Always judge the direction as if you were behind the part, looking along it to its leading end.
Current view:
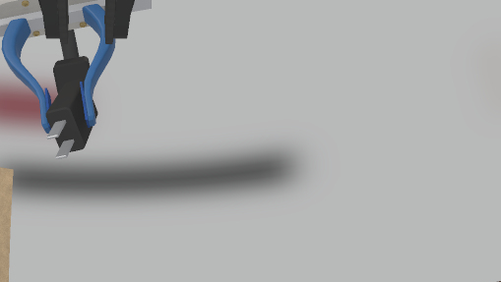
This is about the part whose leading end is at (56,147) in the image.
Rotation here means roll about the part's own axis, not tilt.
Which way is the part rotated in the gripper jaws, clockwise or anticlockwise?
clockwise

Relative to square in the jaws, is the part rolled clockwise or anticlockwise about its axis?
clockwise
